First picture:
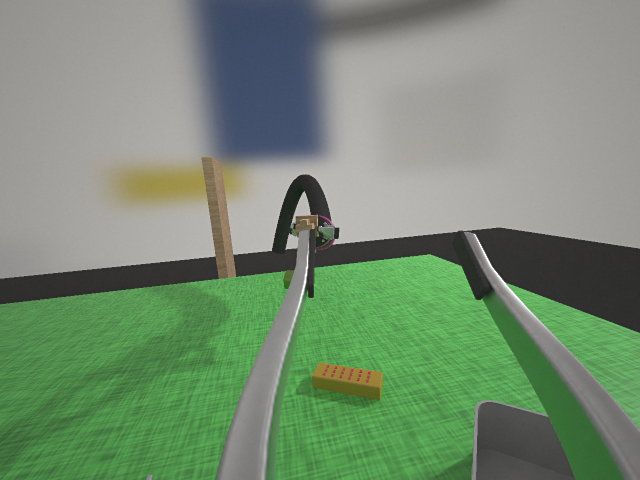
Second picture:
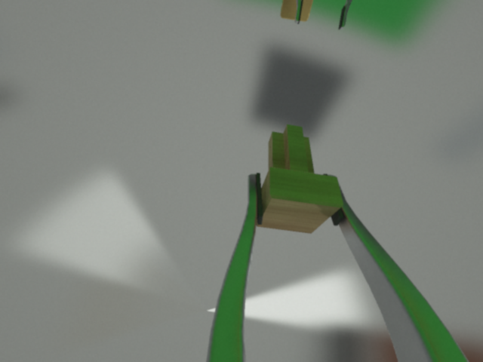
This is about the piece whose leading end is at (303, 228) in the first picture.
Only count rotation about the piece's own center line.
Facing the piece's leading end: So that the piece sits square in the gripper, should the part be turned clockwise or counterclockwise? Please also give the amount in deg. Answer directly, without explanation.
clockwise, 8°
